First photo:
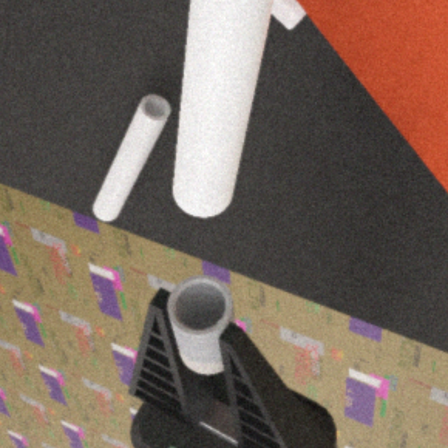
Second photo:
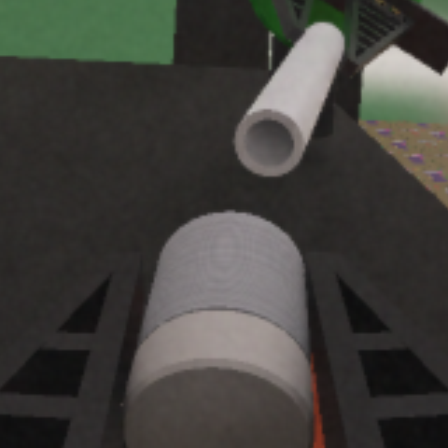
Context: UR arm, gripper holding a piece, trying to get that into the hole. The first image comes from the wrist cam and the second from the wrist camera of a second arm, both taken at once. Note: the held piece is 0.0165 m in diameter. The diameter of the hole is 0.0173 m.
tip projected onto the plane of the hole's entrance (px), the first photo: (221, 300)
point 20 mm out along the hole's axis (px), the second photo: (236, 218)
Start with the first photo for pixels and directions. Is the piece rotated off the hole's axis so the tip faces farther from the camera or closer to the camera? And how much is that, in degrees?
farther, 5°
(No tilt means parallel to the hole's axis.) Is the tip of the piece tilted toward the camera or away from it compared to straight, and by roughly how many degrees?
Away from the camera, 5°
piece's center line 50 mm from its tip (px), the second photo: (298, 89)
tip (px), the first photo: (202, 190)
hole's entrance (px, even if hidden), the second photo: (230, 277)
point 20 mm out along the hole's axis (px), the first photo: (194, 276)
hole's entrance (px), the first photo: (200, 304)
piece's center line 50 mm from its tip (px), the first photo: (219, 80)
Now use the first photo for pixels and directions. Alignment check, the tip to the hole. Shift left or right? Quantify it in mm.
left, 7.4 mm
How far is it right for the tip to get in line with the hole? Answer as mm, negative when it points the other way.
-7.4
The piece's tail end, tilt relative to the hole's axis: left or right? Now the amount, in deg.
right, 9°
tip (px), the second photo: (268, 143)
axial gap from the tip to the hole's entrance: 68.5 mm
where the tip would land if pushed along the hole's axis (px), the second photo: (267, 304)
